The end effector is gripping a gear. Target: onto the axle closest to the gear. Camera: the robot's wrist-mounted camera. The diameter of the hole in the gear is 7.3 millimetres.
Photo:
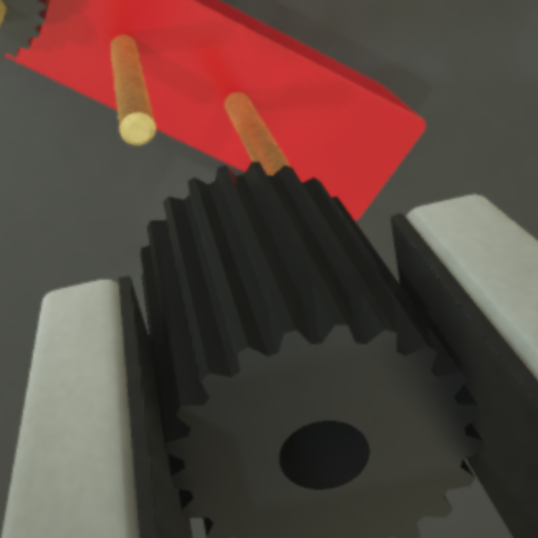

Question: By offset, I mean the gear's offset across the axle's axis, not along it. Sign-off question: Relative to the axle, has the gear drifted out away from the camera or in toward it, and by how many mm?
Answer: In toward the camera, 4 mm
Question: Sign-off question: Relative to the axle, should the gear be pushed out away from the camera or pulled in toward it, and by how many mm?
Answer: Out away from the camera, 4 mm
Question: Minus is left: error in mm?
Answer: 11 mm
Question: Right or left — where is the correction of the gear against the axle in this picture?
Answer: Left
